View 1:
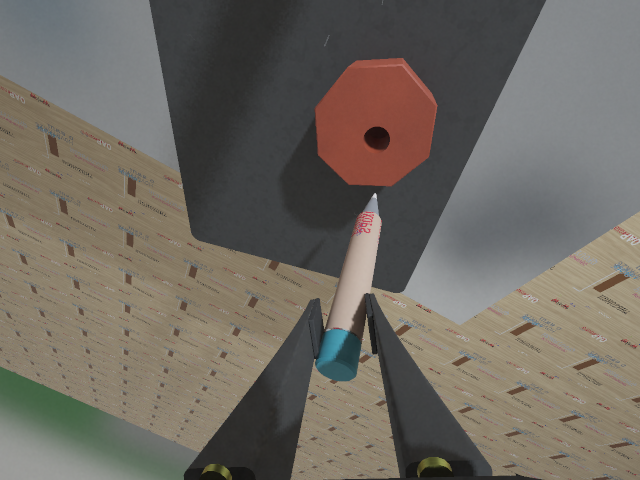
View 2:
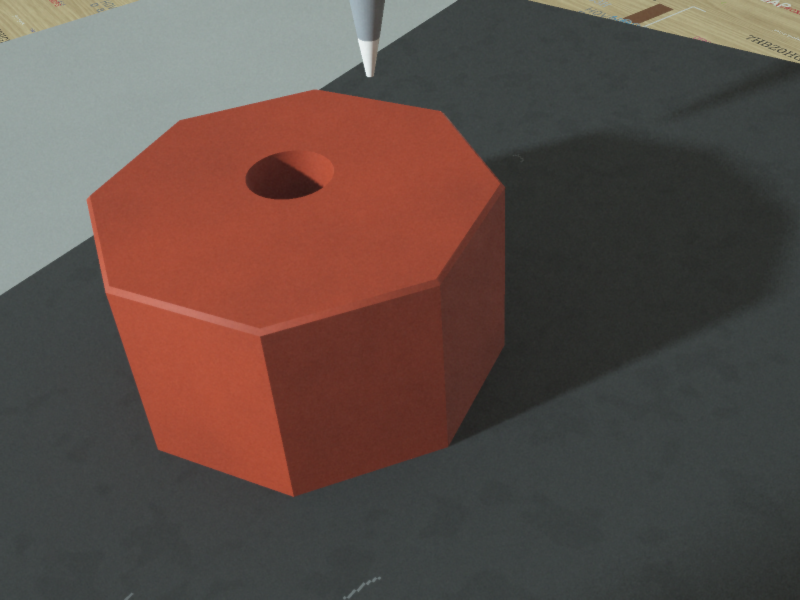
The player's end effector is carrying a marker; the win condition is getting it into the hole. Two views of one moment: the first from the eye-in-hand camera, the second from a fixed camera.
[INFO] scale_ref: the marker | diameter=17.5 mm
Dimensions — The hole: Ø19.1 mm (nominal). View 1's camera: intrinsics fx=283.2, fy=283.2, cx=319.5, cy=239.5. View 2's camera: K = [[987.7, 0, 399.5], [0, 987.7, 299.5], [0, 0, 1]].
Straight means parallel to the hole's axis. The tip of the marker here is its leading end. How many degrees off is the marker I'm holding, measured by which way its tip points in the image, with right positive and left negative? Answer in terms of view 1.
2°
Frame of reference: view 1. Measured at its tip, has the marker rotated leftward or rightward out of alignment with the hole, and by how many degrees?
Rightward, 2°
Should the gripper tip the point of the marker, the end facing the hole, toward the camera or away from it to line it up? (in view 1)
Away from it
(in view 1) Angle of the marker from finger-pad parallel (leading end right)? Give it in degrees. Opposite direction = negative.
14
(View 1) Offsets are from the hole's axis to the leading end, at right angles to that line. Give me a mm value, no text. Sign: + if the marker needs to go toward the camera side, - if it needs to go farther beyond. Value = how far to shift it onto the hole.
41.2
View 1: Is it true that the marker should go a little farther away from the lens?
No
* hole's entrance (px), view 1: [376, 140]
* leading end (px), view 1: [375, 194]
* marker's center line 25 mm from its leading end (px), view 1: [371, 210]
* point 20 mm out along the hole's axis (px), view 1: [374, 149]
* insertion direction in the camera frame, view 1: [0.22, -0.58, 0.78]
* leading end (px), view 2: [370, 75]
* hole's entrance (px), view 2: [289, 174]
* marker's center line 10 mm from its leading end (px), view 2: [368, 36]
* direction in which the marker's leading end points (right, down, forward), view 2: [0.02, 0.78, 0.63]
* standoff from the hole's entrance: 2.3 mm
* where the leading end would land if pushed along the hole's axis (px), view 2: [371, 84]
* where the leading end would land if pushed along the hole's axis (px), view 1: [375, 192]
